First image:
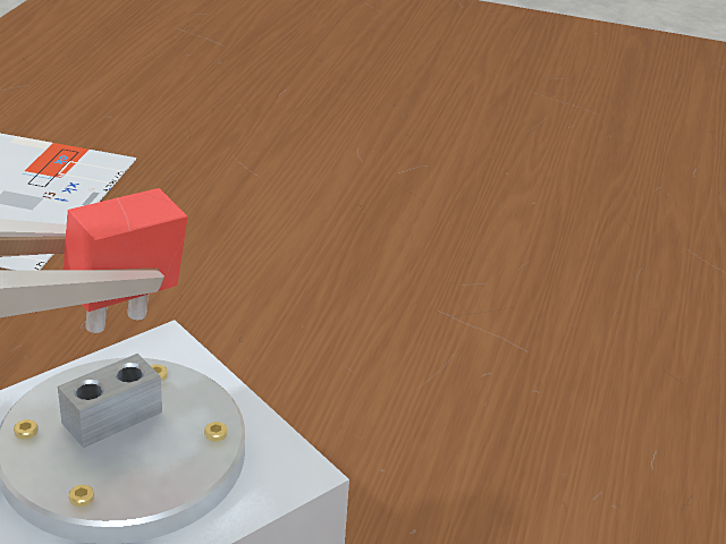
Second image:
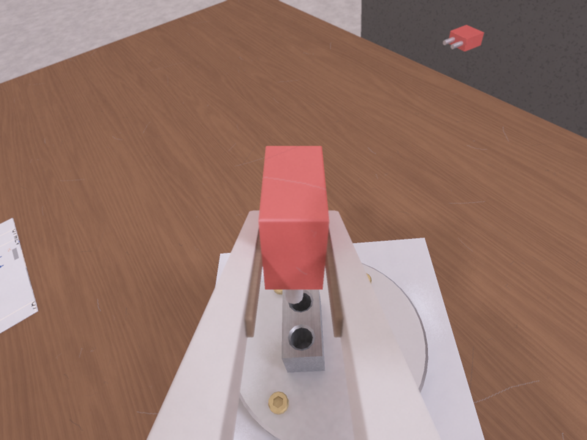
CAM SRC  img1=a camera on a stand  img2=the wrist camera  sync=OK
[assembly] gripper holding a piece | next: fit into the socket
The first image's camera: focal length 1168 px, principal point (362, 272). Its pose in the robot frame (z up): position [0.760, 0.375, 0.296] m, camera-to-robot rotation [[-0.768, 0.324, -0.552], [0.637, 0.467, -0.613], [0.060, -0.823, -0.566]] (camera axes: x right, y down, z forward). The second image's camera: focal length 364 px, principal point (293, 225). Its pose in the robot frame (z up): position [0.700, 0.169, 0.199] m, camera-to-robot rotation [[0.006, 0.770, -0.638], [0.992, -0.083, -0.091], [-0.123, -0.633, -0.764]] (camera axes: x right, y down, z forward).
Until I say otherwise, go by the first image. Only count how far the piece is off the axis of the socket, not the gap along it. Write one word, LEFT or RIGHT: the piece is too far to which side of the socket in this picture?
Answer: RIGHT
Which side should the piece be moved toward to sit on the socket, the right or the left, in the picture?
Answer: left
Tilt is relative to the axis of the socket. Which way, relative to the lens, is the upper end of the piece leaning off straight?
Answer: Toward the lens
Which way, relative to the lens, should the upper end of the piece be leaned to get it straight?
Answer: Away from the lens
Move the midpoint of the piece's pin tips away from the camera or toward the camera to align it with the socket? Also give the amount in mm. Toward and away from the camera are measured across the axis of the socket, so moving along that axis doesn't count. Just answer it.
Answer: Toward, 1.4 mm
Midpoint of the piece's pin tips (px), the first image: (116, 320)
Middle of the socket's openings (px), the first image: (109, 381)
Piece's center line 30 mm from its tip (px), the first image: (127, 225)
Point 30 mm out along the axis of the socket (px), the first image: (101, 287)
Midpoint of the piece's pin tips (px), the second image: (293, 277)
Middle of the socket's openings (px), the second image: (301, 318)
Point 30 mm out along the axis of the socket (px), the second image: (287, 264)
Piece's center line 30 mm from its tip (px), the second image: (293, 192)
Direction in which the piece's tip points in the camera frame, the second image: [0.00, 0.71, 0.71]
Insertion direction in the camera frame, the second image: [0.12, 0.63, 0.76]
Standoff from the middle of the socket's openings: 18.5 mm
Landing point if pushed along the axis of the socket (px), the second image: (301, 308)
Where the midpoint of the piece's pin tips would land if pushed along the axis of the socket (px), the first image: (120, 376)
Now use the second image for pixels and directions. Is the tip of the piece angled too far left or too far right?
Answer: Too far left
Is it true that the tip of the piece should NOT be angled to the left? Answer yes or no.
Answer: yes
